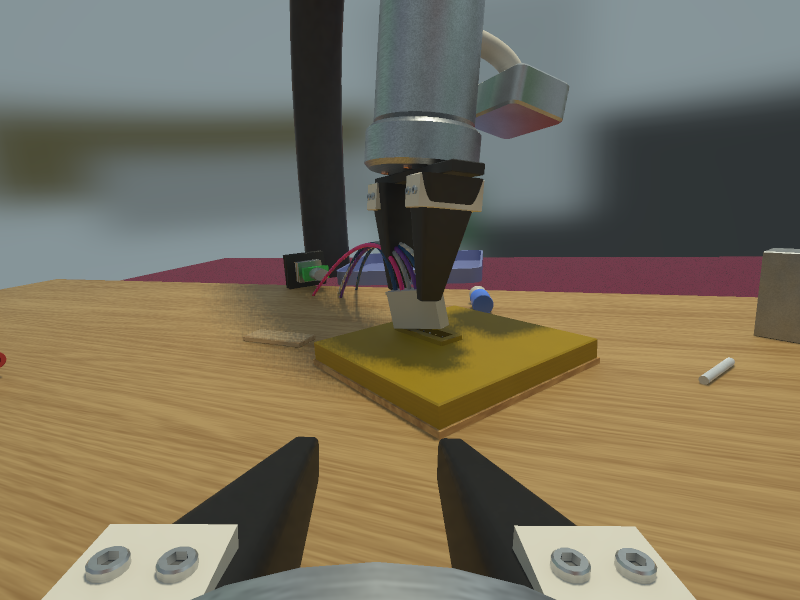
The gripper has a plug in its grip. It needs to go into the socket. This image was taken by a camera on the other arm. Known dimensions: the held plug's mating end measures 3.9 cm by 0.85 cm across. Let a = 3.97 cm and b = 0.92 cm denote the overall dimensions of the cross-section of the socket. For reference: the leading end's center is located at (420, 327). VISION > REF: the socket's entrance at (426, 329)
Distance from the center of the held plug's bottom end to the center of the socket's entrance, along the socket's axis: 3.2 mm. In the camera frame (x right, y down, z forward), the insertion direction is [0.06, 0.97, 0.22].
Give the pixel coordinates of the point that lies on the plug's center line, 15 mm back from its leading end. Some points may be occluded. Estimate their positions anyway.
(415, 304)
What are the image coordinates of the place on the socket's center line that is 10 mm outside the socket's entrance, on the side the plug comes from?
(425, 314)
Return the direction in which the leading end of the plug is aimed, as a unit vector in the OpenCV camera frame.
[0.20, 0.97, 0.15]
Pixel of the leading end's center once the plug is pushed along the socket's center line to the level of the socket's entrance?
(420, 331)
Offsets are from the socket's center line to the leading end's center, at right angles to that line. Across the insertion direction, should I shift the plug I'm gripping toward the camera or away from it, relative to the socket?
I should shift it away from the camera.
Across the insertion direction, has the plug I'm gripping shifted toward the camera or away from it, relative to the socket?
It has shifted toward the camera.
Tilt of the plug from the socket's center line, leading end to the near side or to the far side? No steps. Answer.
near side
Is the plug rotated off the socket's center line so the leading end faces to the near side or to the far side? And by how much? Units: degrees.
3.4 degrees to the near side
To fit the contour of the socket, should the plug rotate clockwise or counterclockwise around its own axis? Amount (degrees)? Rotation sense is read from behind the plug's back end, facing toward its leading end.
11.0 degrees clockwise
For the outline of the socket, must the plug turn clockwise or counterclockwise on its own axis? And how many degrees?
11.0 degrees clockwise
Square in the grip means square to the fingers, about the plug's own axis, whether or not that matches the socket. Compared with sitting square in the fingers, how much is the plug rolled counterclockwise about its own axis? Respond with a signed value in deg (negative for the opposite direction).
24.5
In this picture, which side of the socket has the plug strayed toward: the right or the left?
It has strayed toward the left.
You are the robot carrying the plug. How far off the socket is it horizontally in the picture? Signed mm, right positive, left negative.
-3.6 mm
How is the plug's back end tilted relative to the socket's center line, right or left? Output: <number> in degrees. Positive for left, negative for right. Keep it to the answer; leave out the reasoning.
8.4
